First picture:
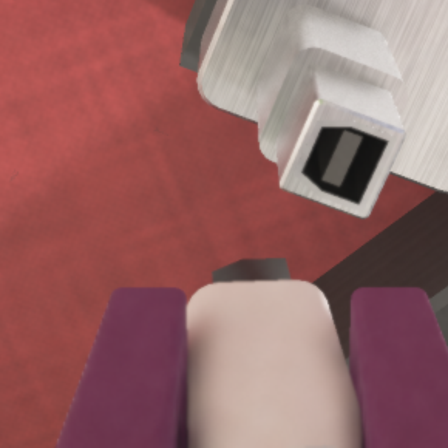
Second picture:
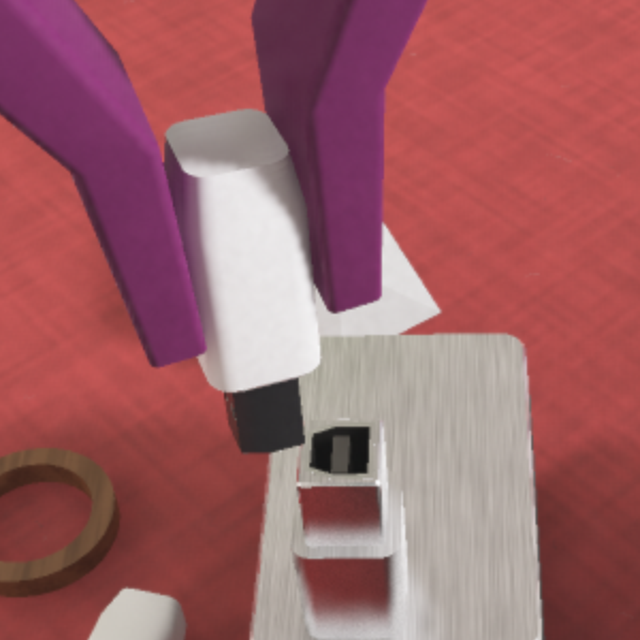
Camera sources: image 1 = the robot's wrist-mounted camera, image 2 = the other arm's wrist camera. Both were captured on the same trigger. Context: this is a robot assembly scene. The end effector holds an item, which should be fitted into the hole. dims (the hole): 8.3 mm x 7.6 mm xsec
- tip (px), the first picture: (248, 296)
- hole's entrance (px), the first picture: (342, 161)
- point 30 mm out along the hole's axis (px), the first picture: (374, 299)
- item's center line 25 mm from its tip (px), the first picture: (268, 428)
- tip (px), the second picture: (265, 432)
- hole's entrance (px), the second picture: (340, 450)
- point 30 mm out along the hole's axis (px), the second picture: (319, 275)
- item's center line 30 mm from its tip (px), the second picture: (235, 209)
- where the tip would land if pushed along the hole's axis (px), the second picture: (280, 516)
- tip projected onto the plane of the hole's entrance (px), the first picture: (247, 224)
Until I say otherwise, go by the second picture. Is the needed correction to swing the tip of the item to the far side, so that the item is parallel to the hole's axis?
yes
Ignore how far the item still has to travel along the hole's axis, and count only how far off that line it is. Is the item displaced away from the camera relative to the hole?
No
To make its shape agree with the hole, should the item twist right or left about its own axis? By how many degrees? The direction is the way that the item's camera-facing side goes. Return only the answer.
left, 22 deg
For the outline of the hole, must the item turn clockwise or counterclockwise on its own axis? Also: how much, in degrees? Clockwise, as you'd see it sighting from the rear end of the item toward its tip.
clockwise, 22 deg
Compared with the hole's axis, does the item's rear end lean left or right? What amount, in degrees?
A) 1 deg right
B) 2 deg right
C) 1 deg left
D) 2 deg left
B
